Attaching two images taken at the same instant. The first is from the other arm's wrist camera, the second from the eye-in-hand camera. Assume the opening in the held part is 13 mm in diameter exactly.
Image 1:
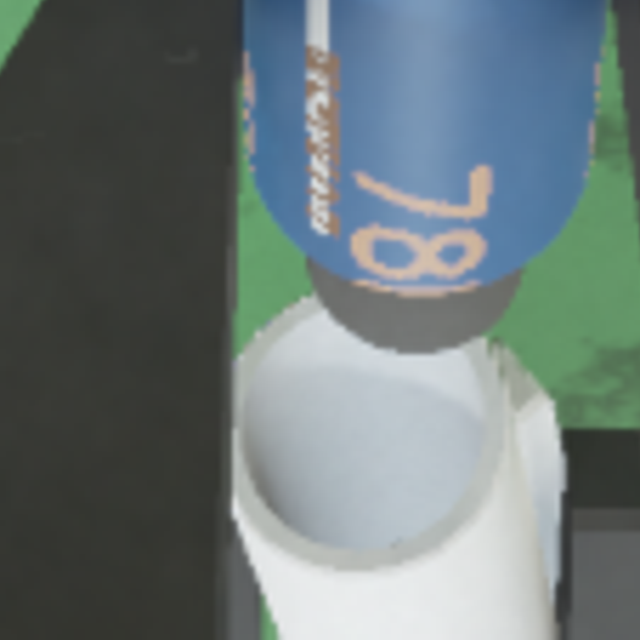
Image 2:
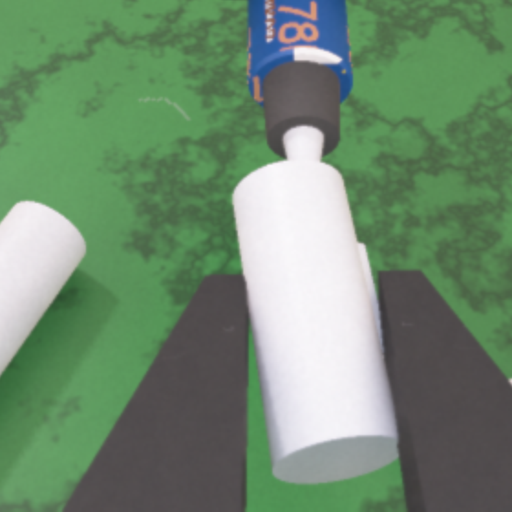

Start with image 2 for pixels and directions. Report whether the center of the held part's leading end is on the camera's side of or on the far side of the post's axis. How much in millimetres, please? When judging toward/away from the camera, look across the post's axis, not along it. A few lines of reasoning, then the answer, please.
Image 2: leading end at [287, 190], post at [305, 177]
Image 1: leading end at [362, 423], post at [412, 319]
Let g be the gap along the axis, d the offset away from image 2's camera, and s the offset to the right in image 2
s ≈ -2.6 mm
In image 2 it looks 1.7 mm out along the axis: 0.81 g + 0.58 d + 0.01 s = 1.7
In image 1 it looks 5.2 mm out along the axis: 0.47 g - 0.88 d - 0.03 s = 5.2
Solving: g = 4.6 mm, d = -3.4 mm
Answer: 3.4 mm to the camera's side
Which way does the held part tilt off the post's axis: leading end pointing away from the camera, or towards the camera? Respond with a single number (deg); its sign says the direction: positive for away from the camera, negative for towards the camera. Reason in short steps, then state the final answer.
If it were straight, the held part would be seen about 55° from end-on
It's seen about 59° from end-on
Its back end leans 59 - 55 = 4° away from the camera, so its leading end points towards the camera
Answer: -4
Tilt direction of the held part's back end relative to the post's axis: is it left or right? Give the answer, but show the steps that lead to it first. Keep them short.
Leading end at [287, 190]
30 mm back along its center line: [326, 397]
If it were straight, that would be at [294, 395]
The difference has a component of 32.1 px right
At about 8.21 px/mm, that's 32.1 / 8.21 = 3.9 mm
Its back end leans asin(3.9 / 30) = 7° that way, so its leading end points left
Answer: Right
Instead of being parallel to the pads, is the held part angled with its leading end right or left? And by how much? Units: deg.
8° left
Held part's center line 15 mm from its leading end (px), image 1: [395, 536]
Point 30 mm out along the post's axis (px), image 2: [314, 371]
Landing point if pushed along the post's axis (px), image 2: [287, 164]
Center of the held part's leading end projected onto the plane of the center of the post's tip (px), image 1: [362, 380]
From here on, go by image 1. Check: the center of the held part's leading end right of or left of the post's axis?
Left
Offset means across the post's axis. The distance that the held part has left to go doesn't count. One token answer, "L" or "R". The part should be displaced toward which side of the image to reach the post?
R
